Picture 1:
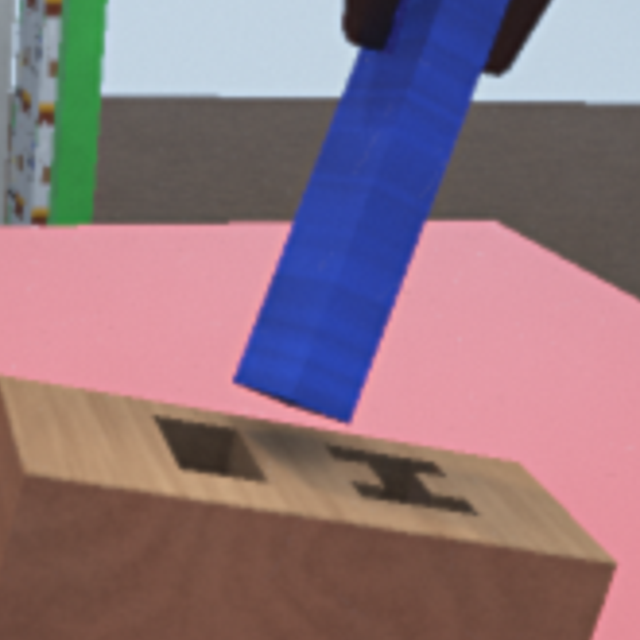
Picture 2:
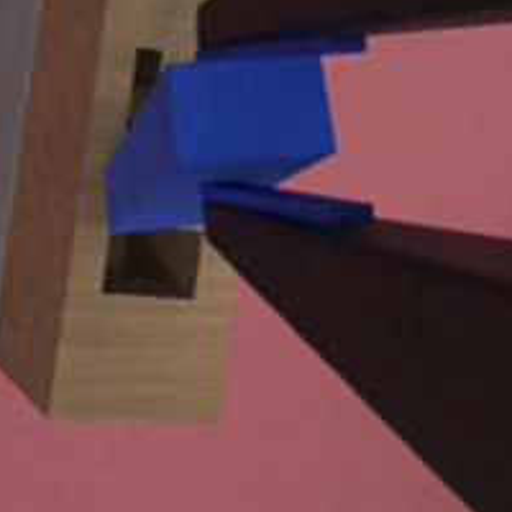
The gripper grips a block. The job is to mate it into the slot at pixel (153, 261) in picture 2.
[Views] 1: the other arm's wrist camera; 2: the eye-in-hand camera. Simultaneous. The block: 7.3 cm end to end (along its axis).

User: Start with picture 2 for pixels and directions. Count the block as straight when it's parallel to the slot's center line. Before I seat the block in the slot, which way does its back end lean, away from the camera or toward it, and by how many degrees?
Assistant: Toward the camera, by 19 degrees.
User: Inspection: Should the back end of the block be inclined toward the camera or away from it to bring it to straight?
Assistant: The back end should be inclined 19° away from the camera.
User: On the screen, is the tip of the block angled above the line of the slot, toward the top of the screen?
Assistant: No
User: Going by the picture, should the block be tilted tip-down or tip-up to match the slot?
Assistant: tip-up
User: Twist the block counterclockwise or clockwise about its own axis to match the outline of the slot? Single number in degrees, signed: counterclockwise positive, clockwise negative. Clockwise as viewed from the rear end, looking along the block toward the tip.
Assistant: -11
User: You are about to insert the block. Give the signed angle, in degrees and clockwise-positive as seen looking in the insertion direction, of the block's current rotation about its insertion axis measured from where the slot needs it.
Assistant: -11°
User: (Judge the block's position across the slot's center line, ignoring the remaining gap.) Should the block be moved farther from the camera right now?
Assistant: Yes
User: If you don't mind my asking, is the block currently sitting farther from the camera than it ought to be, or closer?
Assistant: closer
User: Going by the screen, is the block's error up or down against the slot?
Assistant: The error is up on the screen.
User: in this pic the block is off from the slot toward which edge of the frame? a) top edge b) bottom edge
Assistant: a
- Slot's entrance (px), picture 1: (209, 448)
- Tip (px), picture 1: (289, 403)
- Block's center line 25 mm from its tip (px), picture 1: (345, 254)
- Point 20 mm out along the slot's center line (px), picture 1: (243, 325)
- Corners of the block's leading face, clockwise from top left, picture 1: (231, 382), (290, 400), (349, 425), (288, 406)
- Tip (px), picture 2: (152, 198)
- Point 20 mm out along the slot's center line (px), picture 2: (201, 280)
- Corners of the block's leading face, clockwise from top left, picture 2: (102, 172), (195, 164), (203, 225), (108, 233)
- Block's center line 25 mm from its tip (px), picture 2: (176, 177)
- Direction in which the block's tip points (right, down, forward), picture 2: [-0.11, 0.27, 0.96]
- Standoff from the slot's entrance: 7 mm
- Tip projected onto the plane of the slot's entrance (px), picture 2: (137, 194)
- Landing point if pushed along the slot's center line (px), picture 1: (277, 446)
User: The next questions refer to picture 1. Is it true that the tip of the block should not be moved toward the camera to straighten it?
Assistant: Yes
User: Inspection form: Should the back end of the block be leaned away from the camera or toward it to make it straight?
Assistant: The back end should be leaned 20° toward the camera.
